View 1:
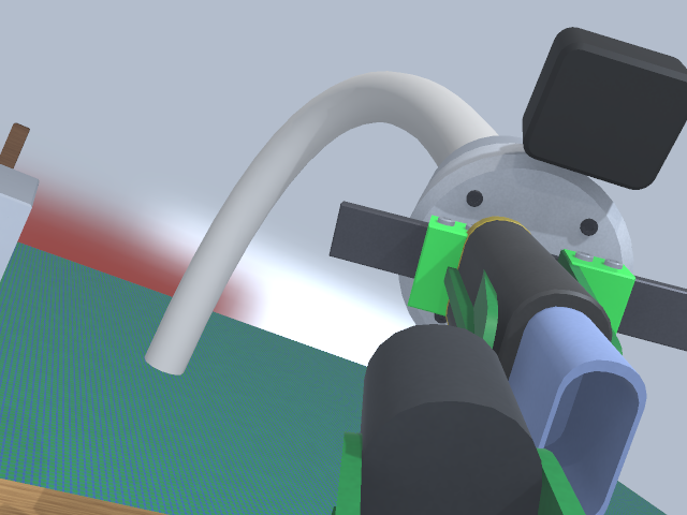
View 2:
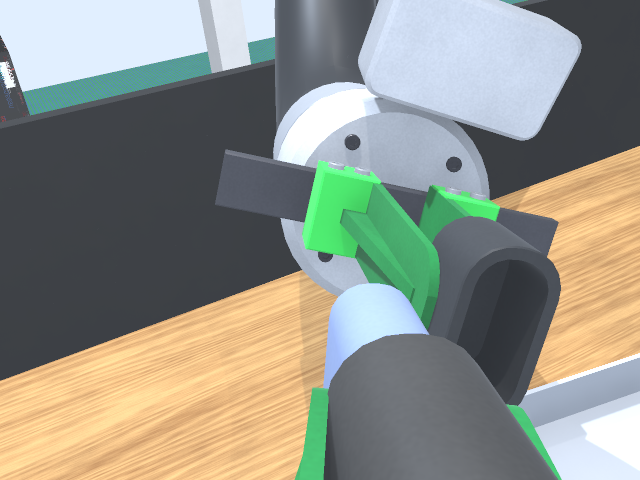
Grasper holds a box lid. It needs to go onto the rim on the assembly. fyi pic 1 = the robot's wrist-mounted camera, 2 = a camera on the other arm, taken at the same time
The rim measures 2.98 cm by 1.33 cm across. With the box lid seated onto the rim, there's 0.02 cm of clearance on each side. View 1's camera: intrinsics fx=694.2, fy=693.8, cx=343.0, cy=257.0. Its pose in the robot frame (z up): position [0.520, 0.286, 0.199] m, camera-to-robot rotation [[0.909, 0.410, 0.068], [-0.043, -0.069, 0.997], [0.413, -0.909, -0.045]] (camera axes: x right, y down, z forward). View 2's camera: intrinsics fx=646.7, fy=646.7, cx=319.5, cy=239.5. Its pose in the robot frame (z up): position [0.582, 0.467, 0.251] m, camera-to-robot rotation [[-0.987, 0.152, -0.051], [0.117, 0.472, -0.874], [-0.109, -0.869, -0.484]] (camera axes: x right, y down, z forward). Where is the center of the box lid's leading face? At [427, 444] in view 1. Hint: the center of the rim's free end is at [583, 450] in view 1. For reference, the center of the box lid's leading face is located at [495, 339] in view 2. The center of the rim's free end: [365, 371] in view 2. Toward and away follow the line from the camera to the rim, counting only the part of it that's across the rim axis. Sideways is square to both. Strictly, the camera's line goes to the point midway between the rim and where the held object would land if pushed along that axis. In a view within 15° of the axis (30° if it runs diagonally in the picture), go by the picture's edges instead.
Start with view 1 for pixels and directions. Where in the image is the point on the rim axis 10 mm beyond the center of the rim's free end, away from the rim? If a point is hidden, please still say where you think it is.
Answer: [604, 487]
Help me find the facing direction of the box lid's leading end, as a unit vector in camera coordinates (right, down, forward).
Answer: [0.05, -0.26, 0.96]
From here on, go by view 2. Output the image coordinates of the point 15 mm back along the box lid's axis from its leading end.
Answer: [469, 307]
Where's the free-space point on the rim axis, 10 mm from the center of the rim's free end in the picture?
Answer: [356, 343]
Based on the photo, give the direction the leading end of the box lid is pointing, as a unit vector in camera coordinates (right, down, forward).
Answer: [0.09, 0.27, -0.96]
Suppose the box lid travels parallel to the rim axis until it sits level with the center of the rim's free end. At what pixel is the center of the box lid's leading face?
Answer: [519, 368]
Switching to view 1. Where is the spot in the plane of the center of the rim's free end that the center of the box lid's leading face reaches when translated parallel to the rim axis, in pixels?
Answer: [422, 406]
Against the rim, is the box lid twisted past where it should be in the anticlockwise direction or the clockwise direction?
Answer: anticlockwise
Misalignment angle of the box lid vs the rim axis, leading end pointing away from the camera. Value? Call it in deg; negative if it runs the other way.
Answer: 0
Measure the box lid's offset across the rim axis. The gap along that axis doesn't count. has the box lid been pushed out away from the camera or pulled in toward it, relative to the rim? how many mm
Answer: pulled in toward the camera, 15.1 mm
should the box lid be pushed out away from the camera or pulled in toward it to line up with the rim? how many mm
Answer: pushed out away from the camera, 15.1 mm
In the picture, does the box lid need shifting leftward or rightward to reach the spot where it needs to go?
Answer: It needs shifting rightward.
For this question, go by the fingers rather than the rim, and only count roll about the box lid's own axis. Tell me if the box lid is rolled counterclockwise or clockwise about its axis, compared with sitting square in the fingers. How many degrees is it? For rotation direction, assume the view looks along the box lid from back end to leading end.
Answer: 1 degree counterclockwise
